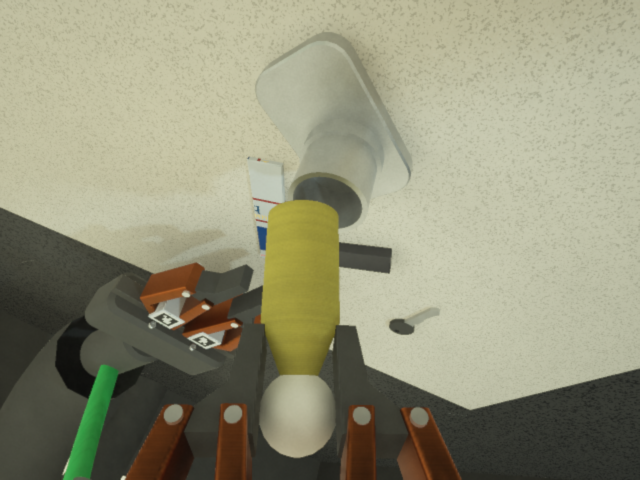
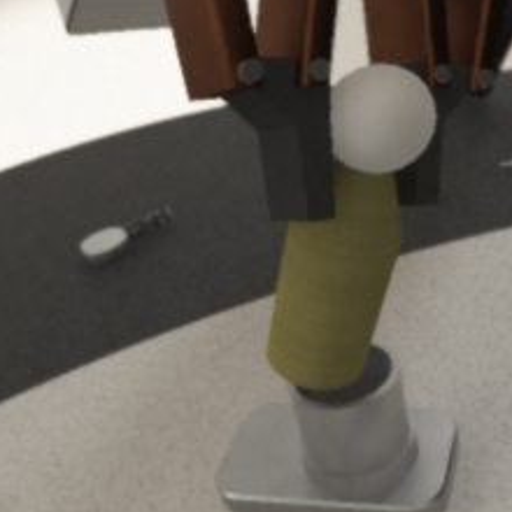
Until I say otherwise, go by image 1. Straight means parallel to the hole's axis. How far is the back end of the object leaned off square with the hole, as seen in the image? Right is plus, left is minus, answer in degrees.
17°

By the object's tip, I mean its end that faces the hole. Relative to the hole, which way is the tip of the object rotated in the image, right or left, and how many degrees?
Left, 17 degrees

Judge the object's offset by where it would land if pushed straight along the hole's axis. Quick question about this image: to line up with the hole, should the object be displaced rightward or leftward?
It should be displaced rightward.

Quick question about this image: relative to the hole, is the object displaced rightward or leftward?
It's displaced leftward.

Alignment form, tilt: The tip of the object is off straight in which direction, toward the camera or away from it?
The tip is off straight by 13° toward the camera.

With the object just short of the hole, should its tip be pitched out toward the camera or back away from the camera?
Back away from the camera
